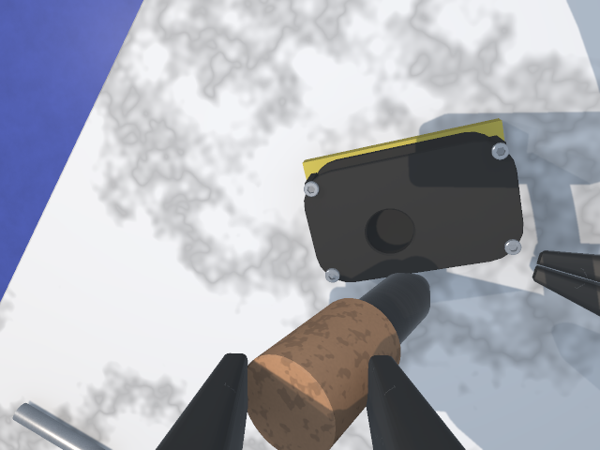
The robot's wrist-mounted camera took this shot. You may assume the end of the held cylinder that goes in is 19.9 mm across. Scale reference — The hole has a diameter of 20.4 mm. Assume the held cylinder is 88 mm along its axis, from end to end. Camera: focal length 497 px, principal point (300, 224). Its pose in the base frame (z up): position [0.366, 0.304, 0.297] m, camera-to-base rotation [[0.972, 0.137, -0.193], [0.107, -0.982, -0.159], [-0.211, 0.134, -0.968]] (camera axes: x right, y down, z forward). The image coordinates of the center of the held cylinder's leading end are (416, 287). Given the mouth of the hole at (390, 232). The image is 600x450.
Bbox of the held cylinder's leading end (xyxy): [402, 273, 430, 300]
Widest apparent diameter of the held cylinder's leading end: 29 px
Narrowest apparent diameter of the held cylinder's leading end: 24 px
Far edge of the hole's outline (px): (391, 254)
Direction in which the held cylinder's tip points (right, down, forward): [0.56, -0.24, 0.79]
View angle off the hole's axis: 19°
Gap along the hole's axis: 27.6 mm
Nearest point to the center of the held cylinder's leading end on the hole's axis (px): (390, 256)
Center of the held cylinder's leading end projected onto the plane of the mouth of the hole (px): (413, 259)
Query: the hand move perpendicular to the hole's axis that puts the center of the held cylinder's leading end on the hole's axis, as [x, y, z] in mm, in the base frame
[-11.5, 11.1, 2.7]
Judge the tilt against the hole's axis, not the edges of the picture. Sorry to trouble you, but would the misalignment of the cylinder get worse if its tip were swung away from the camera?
Yes
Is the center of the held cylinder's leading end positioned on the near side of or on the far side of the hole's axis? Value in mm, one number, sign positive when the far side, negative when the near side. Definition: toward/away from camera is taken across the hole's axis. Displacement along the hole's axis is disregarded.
13.3
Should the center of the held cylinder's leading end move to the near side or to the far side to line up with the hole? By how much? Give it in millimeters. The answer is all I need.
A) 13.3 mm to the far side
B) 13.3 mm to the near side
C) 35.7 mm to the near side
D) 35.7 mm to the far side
B
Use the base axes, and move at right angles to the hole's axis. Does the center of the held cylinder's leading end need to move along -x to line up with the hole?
Yes
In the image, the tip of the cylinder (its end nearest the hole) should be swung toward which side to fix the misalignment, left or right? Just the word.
left
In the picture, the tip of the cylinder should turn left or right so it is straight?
left
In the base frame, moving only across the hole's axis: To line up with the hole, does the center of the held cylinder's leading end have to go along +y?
Yes
